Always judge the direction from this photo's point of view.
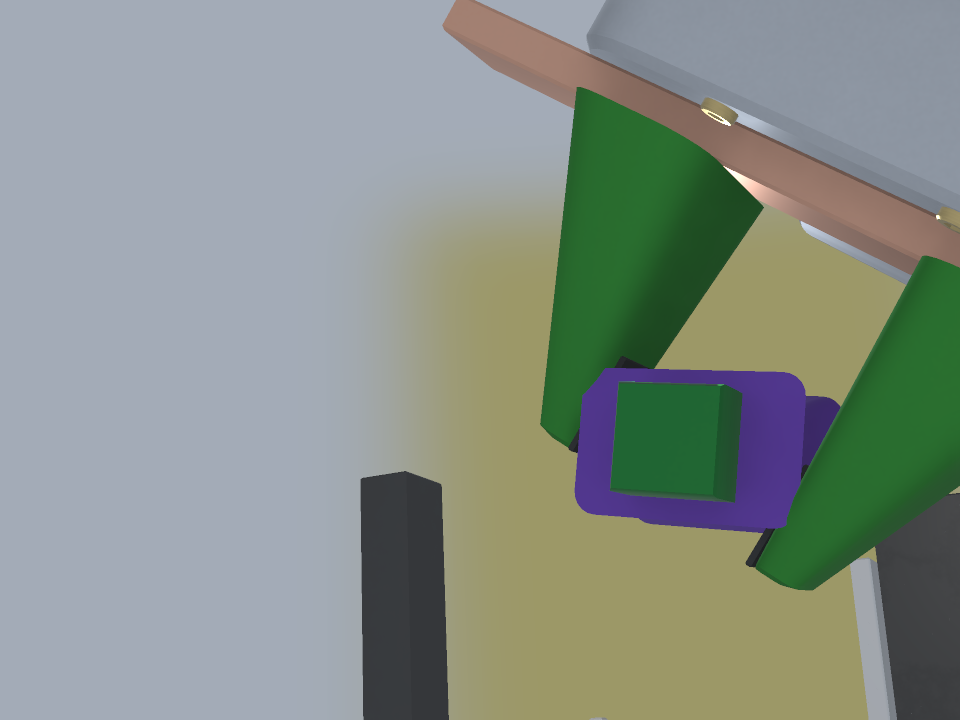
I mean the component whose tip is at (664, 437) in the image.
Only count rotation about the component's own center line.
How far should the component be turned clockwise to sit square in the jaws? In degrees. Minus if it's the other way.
27
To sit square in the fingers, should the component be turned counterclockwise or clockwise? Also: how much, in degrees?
27° clockwise
